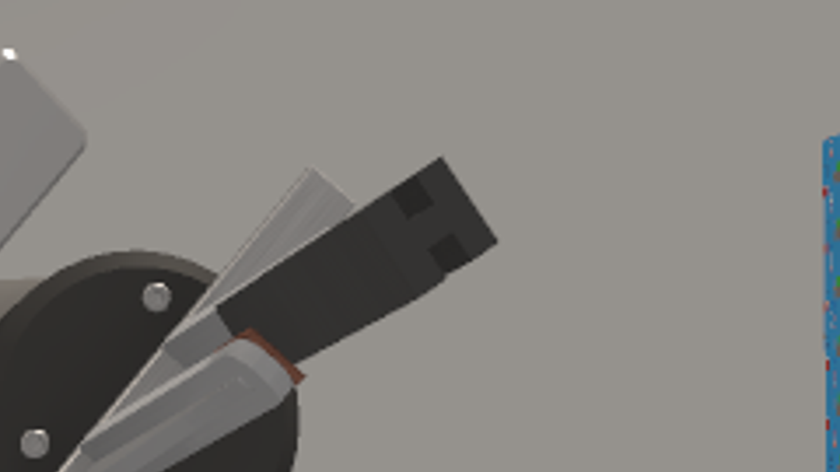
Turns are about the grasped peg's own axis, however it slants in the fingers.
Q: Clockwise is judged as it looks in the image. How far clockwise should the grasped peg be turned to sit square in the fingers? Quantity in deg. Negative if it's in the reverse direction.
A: -16

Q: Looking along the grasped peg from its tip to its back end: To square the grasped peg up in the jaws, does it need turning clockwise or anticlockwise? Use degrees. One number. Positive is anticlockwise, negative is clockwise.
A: 16

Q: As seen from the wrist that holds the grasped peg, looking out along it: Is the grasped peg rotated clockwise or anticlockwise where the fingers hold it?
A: anticlockwise
